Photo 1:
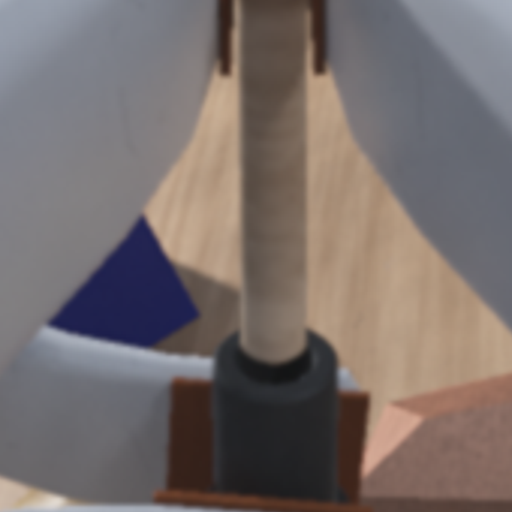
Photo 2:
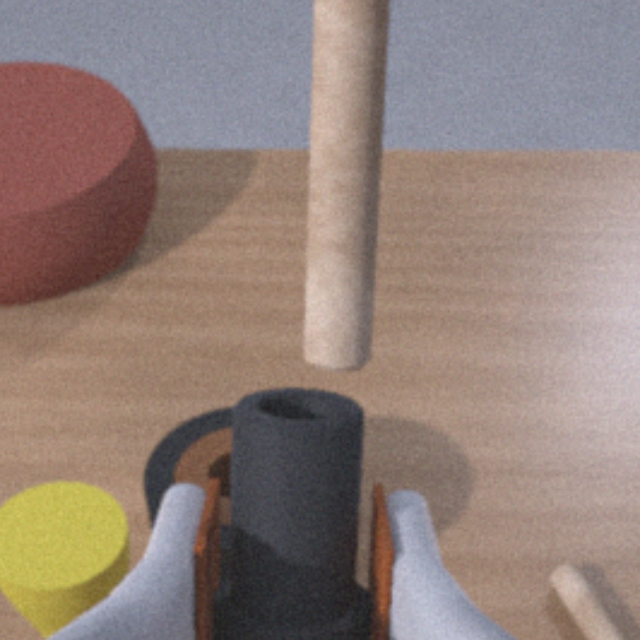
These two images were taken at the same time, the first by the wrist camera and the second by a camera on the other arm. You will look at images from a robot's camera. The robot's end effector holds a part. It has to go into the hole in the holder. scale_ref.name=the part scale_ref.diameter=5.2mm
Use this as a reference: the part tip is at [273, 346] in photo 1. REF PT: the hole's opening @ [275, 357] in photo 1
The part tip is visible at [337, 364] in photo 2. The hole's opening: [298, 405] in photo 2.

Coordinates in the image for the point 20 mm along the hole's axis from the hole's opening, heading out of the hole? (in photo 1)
[274, 146]
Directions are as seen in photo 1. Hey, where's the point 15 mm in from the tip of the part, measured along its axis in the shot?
[273, 184]
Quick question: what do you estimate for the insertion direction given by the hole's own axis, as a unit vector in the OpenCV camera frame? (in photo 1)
[0.00, 0.91, 0.41]
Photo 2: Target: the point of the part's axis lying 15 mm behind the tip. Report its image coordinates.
[345, 160]
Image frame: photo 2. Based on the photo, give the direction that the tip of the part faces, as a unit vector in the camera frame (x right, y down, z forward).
[-0.03, 0.89, 0.45]
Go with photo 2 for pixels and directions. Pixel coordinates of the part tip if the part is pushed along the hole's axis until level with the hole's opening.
[335, 406]
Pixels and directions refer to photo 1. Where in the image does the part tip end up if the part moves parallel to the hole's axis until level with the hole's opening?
[273, 380]
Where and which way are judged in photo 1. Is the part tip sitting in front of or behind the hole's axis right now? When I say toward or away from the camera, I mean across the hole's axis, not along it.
in front
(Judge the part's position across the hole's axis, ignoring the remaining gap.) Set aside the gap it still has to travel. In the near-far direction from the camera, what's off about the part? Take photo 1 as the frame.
It's too near the camera.
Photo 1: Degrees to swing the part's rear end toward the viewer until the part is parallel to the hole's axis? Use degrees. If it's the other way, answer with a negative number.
0
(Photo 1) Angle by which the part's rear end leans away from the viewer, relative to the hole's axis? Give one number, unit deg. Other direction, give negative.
0
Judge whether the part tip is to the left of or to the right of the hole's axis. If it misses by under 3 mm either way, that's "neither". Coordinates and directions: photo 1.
neither
